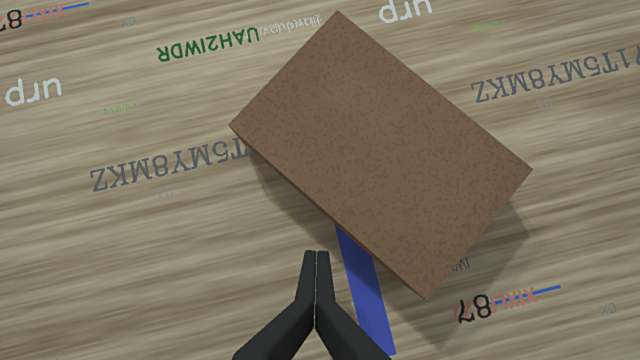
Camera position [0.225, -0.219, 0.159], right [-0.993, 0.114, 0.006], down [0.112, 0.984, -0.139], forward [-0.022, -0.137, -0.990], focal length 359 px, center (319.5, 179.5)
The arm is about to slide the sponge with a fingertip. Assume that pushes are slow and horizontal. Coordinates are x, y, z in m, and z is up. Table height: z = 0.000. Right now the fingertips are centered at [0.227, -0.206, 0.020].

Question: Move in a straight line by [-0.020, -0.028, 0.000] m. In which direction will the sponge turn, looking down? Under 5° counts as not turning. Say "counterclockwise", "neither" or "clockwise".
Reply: neither

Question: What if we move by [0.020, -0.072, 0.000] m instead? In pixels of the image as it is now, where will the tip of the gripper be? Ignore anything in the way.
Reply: [248, 90]
